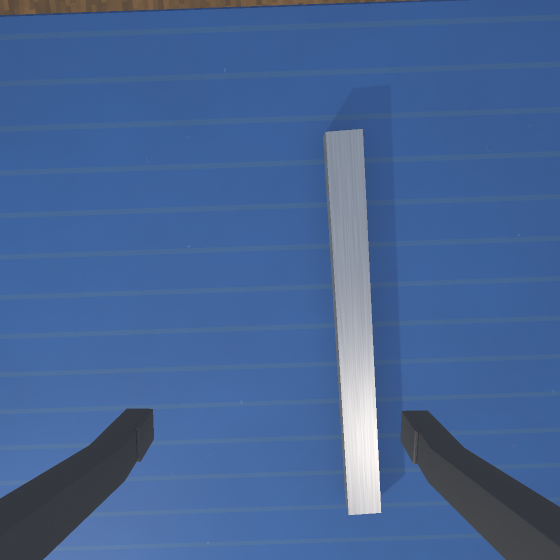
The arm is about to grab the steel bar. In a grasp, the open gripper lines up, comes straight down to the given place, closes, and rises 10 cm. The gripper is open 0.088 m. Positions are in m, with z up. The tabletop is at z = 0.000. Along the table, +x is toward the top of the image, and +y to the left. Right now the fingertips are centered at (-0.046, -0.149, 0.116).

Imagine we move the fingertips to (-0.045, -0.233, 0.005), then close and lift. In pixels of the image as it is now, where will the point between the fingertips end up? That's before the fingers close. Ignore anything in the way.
(409, 335)

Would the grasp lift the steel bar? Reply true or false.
false

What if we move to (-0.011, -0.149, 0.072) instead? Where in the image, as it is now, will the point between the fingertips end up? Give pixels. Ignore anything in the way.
(277, 303)

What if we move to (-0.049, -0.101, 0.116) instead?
(142, 431)
